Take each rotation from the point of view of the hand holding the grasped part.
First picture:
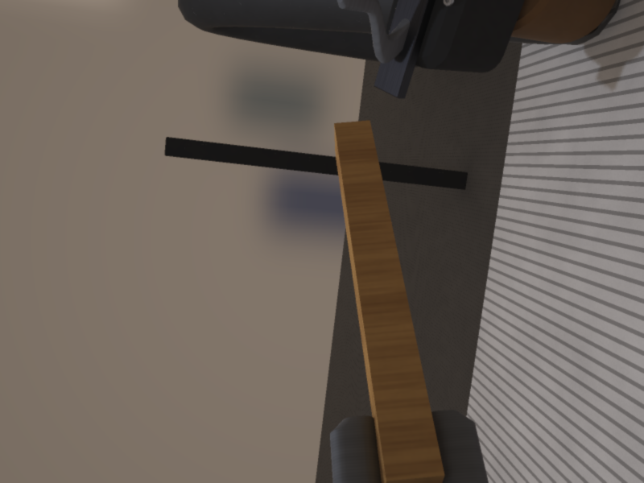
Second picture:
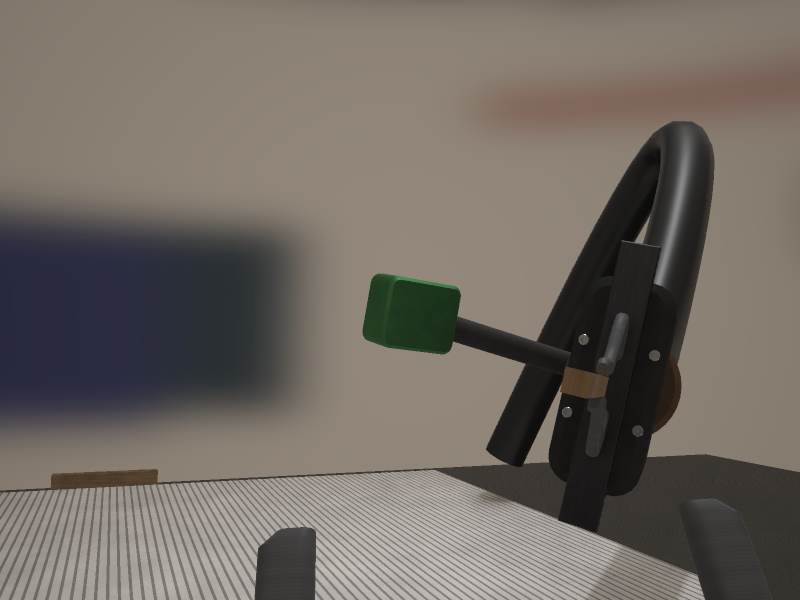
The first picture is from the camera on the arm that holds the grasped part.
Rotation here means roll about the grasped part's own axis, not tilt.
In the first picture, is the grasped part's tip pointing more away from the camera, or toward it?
Away
